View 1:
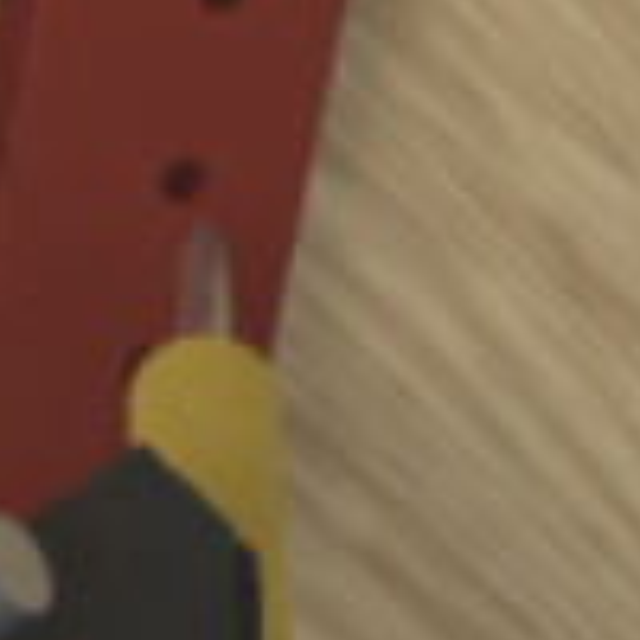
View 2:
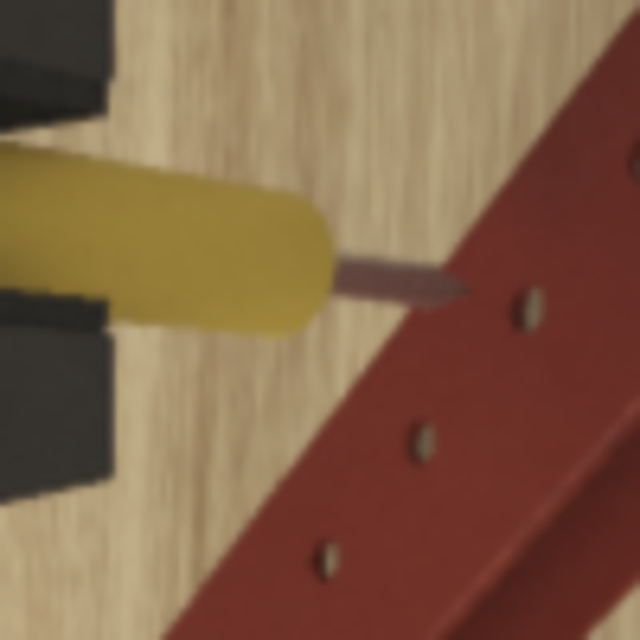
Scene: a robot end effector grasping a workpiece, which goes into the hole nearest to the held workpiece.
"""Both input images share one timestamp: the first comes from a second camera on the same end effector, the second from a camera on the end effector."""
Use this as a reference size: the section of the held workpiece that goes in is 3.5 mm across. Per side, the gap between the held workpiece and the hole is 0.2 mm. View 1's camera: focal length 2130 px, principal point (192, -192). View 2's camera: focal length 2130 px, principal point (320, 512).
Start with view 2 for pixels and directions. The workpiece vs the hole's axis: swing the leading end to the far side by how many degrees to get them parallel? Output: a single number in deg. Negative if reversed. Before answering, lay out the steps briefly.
If it were straight, the workpiece would be seen about 53° from end-on
It's seen about 36° from end-on
Its tail end leans 53 - 36 = 17° to the near side, so its leading end points to the far side
=> -17
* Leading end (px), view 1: (203, 220)
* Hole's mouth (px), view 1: (184, 181)
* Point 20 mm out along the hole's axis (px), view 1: (259, 289)
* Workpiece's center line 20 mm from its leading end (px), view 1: (204, 376)
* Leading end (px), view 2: (469, 291)
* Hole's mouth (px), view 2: (525, 308)
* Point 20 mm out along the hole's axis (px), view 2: (312, 271)
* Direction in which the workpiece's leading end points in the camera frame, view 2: [0.63, 0.00, 0.77]
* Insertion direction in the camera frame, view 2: [0.83, 0.08, 0.55]
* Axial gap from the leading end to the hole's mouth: 6.1 mm
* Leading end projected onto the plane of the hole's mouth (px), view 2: (531, 302)
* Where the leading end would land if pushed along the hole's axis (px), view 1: (182, 189)
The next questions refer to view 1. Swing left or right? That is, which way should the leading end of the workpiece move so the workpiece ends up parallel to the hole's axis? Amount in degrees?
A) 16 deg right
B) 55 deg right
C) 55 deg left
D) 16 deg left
D
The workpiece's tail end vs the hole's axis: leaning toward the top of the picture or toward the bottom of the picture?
Down
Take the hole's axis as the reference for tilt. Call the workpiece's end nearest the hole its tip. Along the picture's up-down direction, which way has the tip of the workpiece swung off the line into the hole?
Upward
